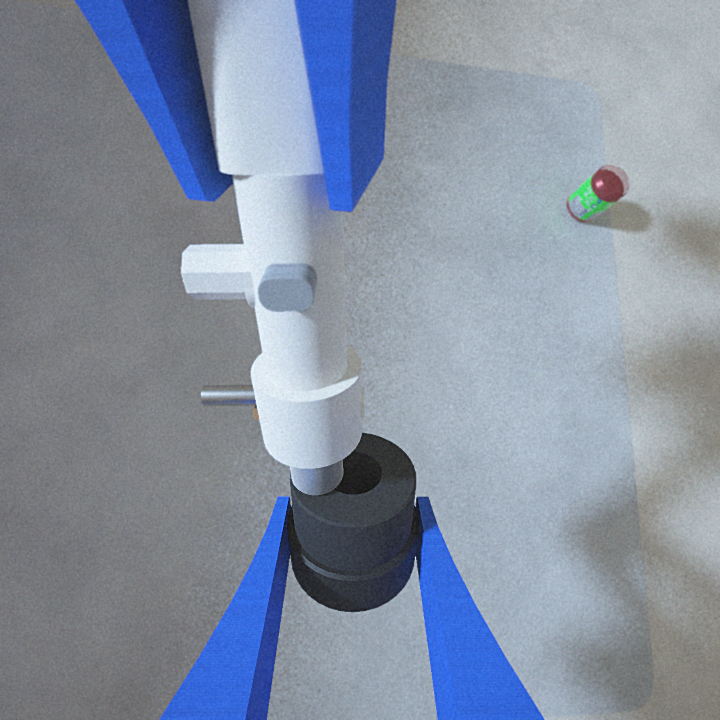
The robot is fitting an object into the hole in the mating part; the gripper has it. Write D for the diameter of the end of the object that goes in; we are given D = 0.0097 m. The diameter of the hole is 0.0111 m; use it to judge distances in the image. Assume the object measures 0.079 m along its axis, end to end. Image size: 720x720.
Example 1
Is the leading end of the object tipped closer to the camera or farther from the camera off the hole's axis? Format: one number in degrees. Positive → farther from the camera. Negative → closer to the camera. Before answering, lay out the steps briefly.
If it were straight, the object would be seen about 44° from end-on
It's seen about 40° from end-on
Its back end leans 44 - 40 = 4° closer to the camera, so its leading end points farther from the camera
=> +4
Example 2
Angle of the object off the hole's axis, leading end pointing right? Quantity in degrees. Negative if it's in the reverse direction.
+1
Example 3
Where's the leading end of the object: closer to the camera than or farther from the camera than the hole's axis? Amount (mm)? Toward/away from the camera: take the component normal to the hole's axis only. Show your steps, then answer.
Leading end at (317, 474), hole at (353, 472)
Gap along the axis ≈ 1.0 mm
Pushed straight in, it lands at (317, 478)
Its miss has a component of 4.9 px closer to the camera
Scale that way ≈ 3.92 px/mm
Offset = 4.9 / 3.92 = 1.3 mm
=> closer, 1.3 mm
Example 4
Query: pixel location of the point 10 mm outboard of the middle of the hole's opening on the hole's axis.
(353, 431)
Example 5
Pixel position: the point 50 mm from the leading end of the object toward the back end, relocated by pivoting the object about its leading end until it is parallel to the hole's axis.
(301, 189)
